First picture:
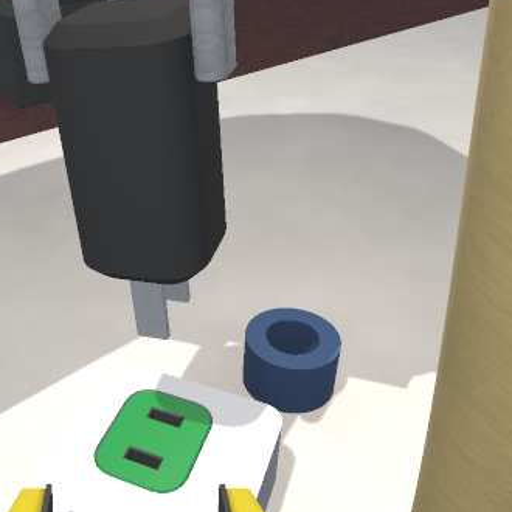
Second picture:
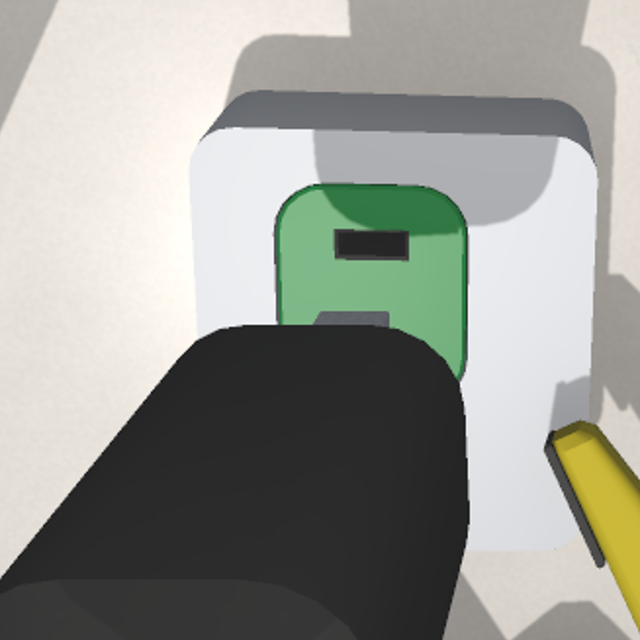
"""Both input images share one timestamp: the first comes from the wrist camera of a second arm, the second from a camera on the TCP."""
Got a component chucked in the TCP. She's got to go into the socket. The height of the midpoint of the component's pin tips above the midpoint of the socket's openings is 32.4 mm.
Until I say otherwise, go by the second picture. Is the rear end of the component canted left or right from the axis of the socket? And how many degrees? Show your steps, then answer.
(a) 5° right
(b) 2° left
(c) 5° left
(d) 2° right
Tip at [360, 380]
30 mm back along its center line: [286, 533]
If it were straight, that would be at [324, 535]
The difference has a component of 38.2 px left
At about 13.46 px/mm, that's 38.2 / 13.46 = 2.8 mm
Its rear end leans asin(2.8 / 30) = 5° that way, so its tip points right
=> c
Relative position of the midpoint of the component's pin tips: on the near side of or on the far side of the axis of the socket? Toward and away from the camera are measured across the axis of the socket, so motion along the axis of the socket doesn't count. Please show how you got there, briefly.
The second picture: tip at [360, 380], socket at [372, 297]
The first picture: tip at [165, 317], socket at [154, 436]
Let g be the gap along the axis, d the offset away from the second picture's camera, and s the offset to the right in the second picture
s ≈ 0.8 mm
In the second picture it looks 7.8 mm out along the axis: 0.35 g + 0.94 d - 0.01 s = 7.8
In the first picture it looks 23.2 mm out along the axis: 0.66 g - 0.6 d - 0.46 s = 23.2
Solving: g = 32.3 mm, d = -3.7 mm
=> Near side
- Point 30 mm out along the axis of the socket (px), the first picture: [151, 335]
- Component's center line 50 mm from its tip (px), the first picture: [134, 77]
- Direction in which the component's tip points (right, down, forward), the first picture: [0.13, 0.87, 0.48]
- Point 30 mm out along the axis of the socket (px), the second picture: [346, 403]
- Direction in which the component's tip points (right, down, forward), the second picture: [0.00, -0.33, 0.95]
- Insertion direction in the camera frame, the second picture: [-0.10, -0.33, 0.94]
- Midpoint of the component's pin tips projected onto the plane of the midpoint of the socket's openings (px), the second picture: [386, 269]
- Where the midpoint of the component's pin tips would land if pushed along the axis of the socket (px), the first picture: [167, 427]
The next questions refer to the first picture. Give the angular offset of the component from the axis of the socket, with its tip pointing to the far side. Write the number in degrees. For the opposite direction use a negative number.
-2
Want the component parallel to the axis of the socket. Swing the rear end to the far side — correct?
No
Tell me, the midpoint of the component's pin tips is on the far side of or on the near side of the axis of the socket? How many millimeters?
Far side, 2.5 mm
